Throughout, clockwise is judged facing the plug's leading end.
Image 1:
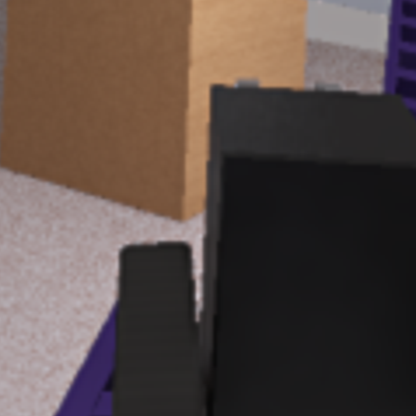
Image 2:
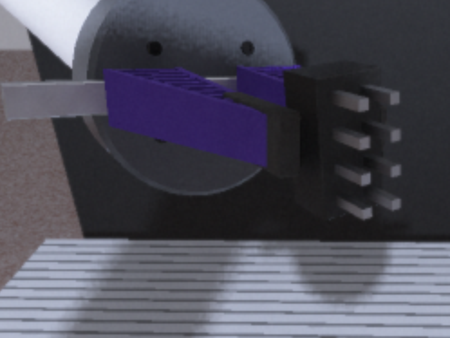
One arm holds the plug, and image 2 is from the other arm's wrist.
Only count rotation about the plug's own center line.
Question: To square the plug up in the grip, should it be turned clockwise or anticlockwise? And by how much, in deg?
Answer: Clockwise, 7°

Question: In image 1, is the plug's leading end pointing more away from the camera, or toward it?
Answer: Away

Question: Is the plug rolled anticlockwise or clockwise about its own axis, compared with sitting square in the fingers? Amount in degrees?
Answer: Anticlockwise, 7°
